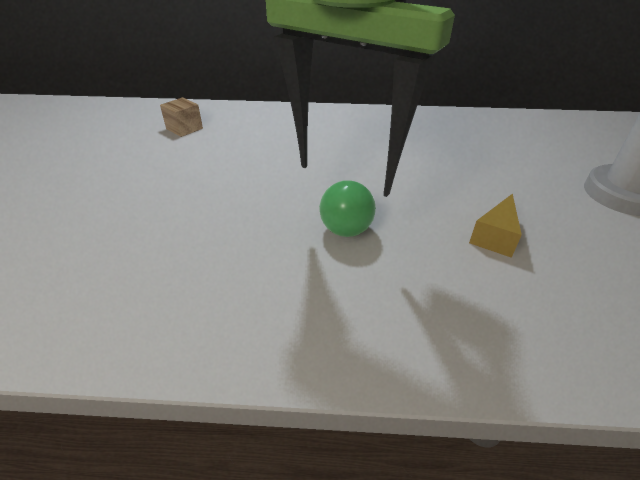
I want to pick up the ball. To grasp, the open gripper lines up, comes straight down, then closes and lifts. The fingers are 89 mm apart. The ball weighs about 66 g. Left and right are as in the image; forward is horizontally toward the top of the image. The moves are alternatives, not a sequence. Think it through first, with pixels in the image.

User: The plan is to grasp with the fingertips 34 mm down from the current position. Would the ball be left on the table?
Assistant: Open fingertips: (306, 195) and (380, 223)
Their height above the table: 36 mm
Way in: clear.
The fingers overlap it by 22 mm from their tips.
Width at the pads: 53 mm
Once gripped, the pads press on it about 20° from head-on.
Weight: about 66 g
Center of mass: (347, 208), 11 mm horizontally from the middle of where it's gripped
The pads can hold that.
Answer: No.

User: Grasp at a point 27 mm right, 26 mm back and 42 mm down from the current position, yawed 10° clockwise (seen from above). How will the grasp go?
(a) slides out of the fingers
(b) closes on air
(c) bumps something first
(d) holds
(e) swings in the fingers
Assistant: Open fingertips: (336, 212) and (406, 251)
Their height above the table: 28 mm
Way in: a finger hits the ball at (338, 188).
Answer: c

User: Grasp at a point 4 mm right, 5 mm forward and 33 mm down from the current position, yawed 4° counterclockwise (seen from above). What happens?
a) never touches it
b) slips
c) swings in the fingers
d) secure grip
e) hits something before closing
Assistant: Open fingertips: (308, 193) and (385, 218)
Their height above the table: 37 mm
Way in: clear.
The fingers overlap it by 23 mm from their tips.
Width at the pads: 56 mm
Once gripped, the pads press on it about 10° from head-on.
Weight: about 66 g
Center of mass: (347, 208), 5 mm horizontally from the middle of where it's gripped
The pads can hold that.
Answer: d

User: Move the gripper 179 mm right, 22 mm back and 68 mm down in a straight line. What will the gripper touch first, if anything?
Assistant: Path of the gripper's tip: (343, 180) to (510, 248)
Height above the table: 70 mm to 1 mm
After 39 mm, a finger hits the ball at (339, 182).
Answer: The ball

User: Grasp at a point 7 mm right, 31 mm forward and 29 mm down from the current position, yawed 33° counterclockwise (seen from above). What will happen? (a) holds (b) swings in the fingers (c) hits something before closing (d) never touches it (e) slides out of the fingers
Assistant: Open fingertips: (306, 187) and (388, 188)
Their height above the table: 41 mm
Way in: clear.
The fingers overlap it by 10 mm from their tips.
They meet a corner or a slope.
That's too steep for friction to hold.
Answer: e
